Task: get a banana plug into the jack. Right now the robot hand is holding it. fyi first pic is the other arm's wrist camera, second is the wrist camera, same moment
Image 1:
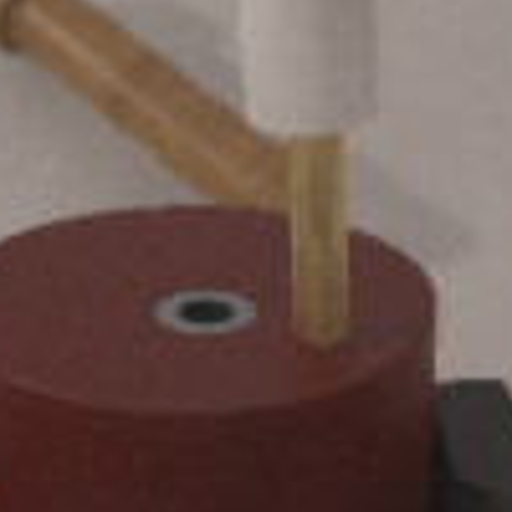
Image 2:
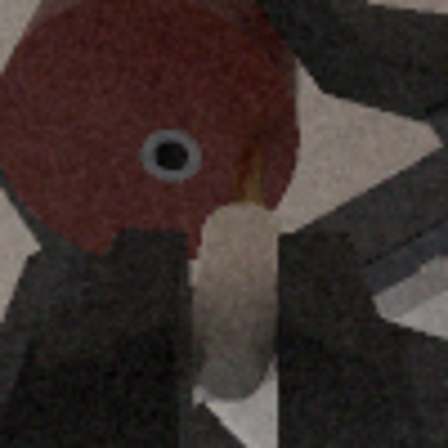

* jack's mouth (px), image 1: [205, 312]
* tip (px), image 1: [323, 338]
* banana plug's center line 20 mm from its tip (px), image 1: [312, 85]
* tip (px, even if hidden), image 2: [251, 154]
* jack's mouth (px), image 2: [171, 155]
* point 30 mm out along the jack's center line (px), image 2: [147, 288]
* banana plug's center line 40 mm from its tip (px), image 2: [232, 361]
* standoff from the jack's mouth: 0.2 mm
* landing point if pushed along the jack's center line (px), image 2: [251, 153]
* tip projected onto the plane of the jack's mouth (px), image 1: [323, 341]

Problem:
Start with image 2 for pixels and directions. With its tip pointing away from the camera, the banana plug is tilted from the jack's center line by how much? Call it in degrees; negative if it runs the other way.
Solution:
-3

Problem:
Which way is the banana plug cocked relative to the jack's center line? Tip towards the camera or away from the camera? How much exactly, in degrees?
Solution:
towards, 3°

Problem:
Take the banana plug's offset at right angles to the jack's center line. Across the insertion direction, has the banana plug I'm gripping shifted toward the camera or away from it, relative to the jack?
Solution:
It has shifted toward the camera.

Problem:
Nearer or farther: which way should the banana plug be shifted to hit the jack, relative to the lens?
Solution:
Farther

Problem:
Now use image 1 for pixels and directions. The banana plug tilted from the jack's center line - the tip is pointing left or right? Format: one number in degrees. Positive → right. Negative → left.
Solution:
3

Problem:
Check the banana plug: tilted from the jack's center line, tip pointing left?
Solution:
no
